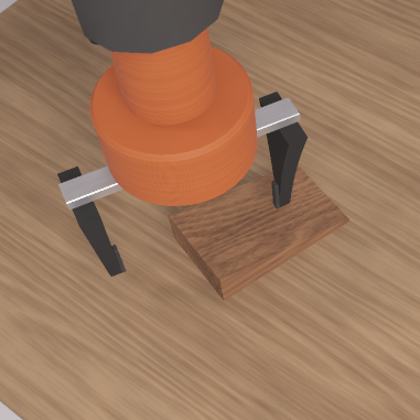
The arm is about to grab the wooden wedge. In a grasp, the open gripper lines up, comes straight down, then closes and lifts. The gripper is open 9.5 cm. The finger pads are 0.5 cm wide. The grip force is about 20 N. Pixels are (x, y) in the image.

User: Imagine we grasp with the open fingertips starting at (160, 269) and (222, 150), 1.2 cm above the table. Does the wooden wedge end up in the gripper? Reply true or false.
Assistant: false
